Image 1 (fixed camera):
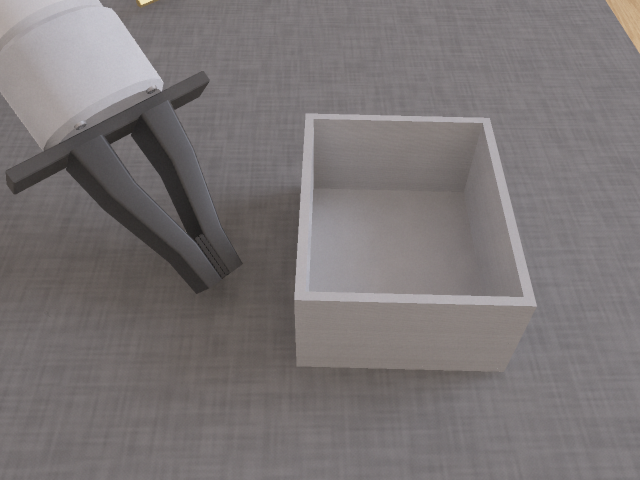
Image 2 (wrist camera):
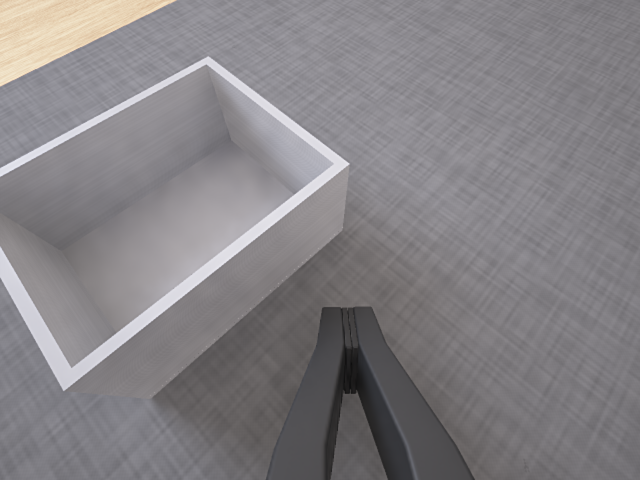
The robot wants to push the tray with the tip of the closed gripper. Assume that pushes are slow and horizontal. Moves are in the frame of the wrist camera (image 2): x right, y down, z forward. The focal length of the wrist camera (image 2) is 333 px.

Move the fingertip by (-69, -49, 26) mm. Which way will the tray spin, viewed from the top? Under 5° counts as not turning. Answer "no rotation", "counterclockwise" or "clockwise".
counterclockwise

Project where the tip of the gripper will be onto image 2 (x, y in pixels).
(198, 211)
